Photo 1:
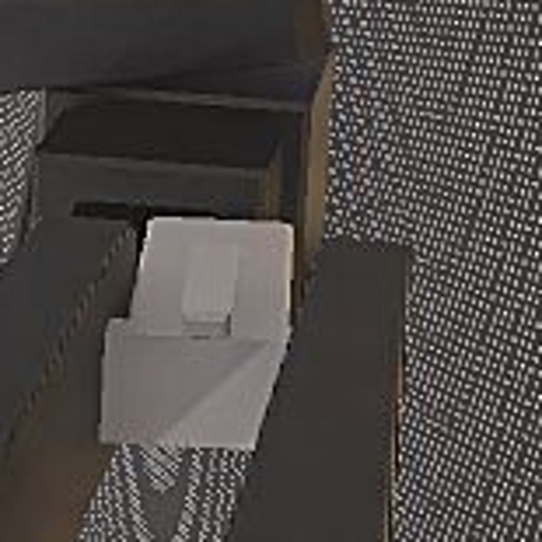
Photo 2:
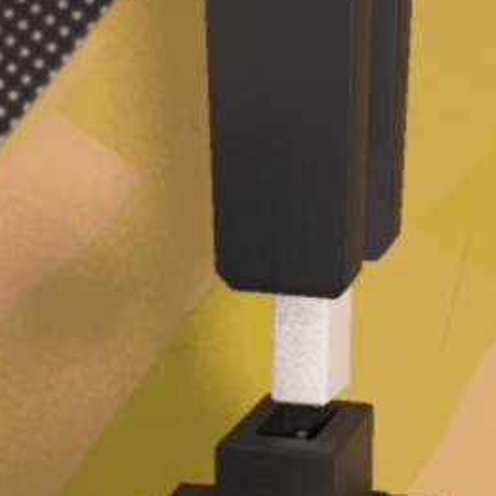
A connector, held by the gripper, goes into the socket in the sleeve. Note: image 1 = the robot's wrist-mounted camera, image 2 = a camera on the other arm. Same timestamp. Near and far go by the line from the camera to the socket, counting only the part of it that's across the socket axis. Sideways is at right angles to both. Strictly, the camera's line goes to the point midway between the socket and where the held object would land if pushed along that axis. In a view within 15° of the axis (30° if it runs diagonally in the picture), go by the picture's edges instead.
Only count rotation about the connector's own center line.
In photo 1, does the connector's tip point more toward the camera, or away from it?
away

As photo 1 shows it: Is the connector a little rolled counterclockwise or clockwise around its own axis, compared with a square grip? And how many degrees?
0 degrees

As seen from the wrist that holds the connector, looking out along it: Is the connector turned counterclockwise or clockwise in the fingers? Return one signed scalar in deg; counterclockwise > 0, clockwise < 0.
0
